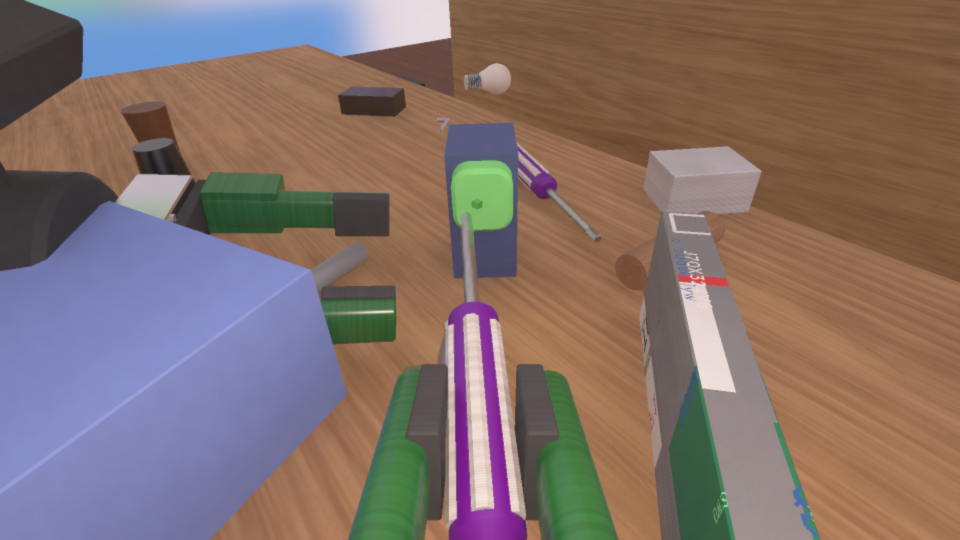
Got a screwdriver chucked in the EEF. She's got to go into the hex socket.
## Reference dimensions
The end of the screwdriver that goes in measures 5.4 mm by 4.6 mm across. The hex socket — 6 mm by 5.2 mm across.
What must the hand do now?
Tilt the screwdriver's tail end 3 degrees left, pivoting on its tip. Shift the screwdriver 4.9 mm right and 0.6 mm closer to the camera. Then guide it straight in.
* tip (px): [466, 216]
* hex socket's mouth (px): [477, 204]
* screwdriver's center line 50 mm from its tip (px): [470, 281]
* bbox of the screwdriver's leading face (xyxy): [461, 211, 471, 221]
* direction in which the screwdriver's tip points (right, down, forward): [-0.06, -0.58, 0.81]
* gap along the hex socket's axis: 10.9 mm
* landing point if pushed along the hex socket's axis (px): [466, 205]
